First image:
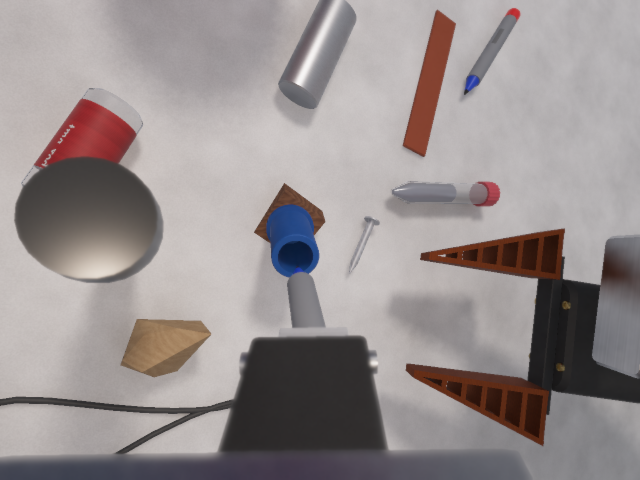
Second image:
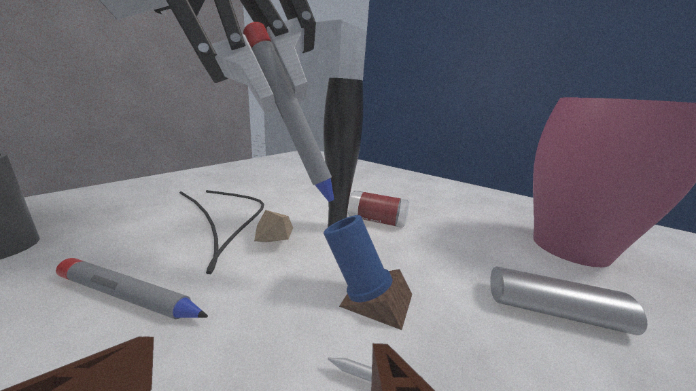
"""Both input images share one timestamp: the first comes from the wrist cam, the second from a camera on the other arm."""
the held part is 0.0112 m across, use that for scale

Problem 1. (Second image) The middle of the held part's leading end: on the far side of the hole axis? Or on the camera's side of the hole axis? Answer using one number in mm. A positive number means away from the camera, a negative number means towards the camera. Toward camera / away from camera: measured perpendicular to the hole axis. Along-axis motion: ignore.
0
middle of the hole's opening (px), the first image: (295, 257)
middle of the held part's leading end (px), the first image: (297, 267)
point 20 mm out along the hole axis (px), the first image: (299, 277)
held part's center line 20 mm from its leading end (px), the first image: (301, 289)
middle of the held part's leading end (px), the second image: (334, 207)
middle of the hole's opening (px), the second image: (341, 223)
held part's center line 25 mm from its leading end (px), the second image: (315, 165)
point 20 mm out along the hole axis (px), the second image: (327, 191)
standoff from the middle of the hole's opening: 11 mm
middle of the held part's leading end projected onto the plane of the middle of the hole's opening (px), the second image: (341, 223)
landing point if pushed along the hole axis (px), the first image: (295, 257)
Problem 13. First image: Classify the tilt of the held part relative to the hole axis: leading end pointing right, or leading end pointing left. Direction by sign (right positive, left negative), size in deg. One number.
0
